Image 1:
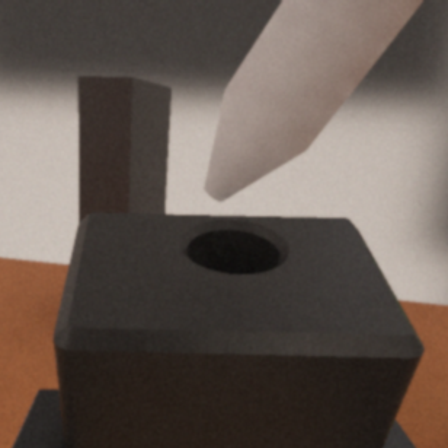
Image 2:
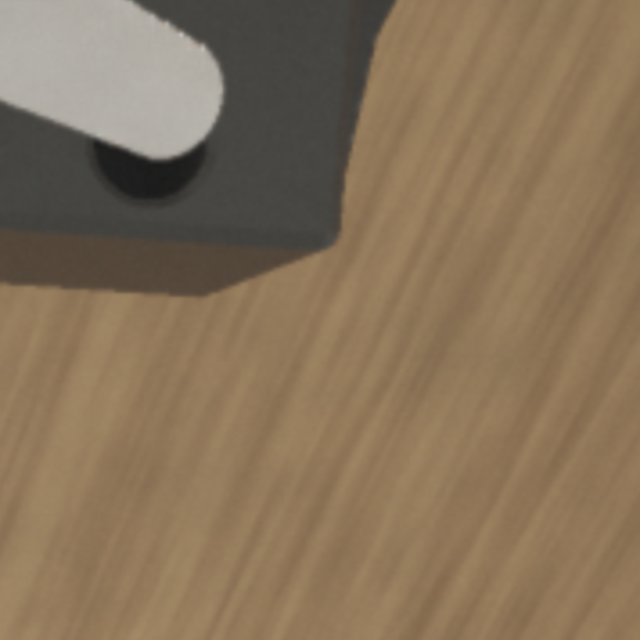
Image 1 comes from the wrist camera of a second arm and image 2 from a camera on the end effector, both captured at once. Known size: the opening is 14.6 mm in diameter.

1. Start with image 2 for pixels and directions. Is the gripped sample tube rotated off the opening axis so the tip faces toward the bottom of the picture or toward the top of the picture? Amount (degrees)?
0°

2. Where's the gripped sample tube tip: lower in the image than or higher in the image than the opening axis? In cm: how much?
Higher, 0.14 cm

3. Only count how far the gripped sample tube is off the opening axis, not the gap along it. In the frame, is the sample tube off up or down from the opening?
up

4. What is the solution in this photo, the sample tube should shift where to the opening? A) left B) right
A

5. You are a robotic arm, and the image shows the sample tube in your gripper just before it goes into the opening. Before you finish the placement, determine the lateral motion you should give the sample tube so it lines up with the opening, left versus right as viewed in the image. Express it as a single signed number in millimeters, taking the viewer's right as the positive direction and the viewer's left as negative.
-4.3 mm

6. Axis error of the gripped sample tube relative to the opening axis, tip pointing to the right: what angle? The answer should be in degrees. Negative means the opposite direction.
+30

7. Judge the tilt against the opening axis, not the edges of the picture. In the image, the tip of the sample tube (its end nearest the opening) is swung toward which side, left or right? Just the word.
right

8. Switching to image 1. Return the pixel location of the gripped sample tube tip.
(213, 194)

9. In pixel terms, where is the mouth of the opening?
(234, 245)

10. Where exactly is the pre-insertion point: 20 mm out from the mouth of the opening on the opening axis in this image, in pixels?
(251, 112)

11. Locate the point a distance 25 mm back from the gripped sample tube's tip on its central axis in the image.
(333, 25)

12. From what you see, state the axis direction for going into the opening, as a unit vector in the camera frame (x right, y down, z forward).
[-0.01, 0.77, 0.64]

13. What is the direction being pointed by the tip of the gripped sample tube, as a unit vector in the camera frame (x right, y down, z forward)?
[-0.51, 0.68, 0.53]

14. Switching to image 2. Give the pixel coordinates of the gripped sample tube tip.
(200, 114)

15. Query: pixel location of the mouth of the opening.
(152, 139)

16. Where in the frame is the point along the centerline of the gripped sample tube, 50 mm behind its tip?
(22, 26)

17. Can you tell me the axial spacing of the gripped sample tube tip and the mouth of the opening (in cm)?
0.90 cm

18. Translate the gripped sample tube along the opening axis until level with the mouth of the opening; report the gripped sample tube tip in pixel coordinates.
(186, 128)

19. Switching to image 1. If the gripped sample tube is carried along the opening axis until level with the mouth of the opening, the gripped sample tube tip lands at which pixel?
(207, 250)

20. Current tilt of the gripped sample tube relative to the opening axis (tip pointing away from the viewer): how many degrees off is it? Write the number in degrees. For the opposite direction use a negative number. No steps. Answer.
-7

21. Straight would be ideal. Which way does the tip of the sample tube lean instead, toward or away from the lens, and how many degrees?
Toward the lens, 7°

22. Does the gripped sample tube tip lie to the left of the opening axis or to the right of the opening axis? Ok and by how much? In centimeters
Left, 0.39 cm

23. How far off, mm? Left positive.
3.9 mm

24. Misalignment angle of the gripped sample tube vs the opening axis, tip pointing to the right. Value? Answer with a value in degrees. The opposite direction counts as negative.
-30

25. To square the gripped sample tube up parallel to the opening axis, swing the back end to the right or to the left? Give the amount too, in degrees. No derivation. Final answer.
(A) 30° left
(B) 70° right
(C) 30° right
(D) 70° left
A
